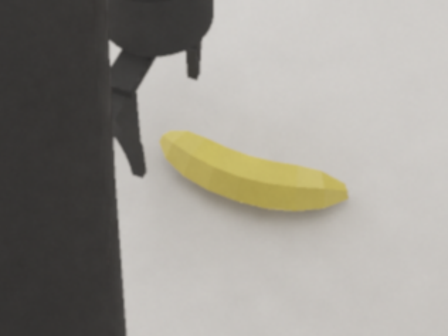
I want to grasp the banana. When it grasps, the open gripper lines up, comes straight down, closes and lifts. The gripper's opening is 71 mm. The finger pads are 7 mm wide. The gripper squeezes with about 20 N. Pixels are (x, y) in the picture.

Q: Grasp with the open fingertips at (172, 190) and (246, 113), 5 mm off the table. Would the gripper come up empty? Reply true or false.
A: false
